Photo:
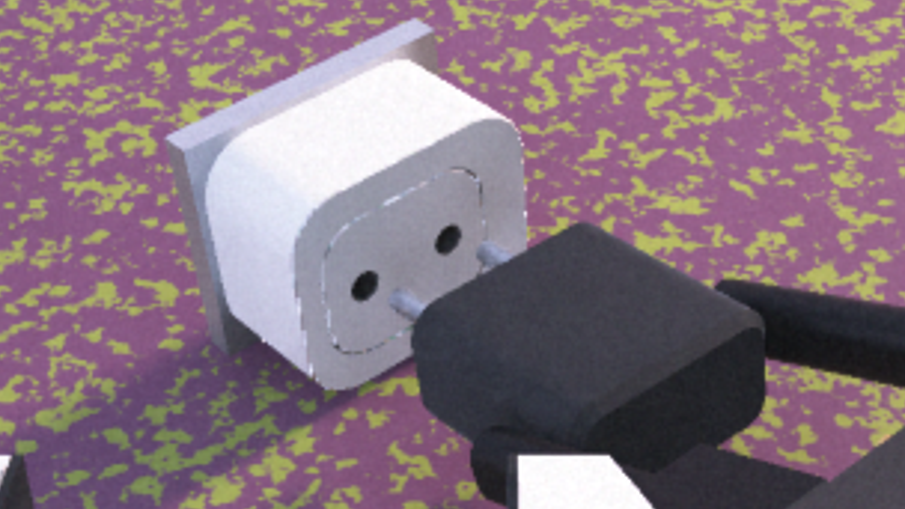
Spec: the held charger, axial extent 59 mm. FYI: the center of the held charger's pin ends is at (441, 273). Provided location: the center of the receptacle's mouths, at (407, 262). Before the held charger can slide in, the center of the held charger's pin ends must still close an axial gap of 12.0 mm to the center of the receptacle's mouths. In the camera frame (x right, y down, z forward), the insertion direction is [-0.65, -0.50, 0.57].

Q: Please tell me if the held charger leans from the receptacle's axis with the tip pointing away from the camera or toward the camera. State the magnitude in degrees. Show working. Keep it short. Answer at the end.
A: If it were straight, the held charger would be seen about 50° from end-on
It's seen about 44° from end-on
Its back end leans 50 - 44 = 6° toward the camera, so its tip points away from the camera
So: 6° away

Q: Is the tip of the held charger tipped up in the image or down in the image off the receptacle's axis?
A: down

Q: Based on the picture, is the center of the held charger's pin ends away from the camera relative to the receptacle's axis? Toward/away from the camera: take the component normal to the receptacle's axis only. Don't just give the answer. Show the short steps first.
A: Tip at (441, 273), receptacle at (407, 262)
Gap along the axis ≈ 12.0 mm
Pushed straight in, it lands at (398, 243)
Its miss has a component of 17.6 px toward the camera
Scale that way ≈ 3.75 px/mm
Offset = 17.6 / 3.75 = 4.7 mm
So: no

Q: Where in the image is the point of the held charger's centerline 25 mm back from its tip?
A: (533, 330)

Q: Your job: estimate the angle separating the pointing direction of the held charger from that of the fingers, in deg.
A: 16
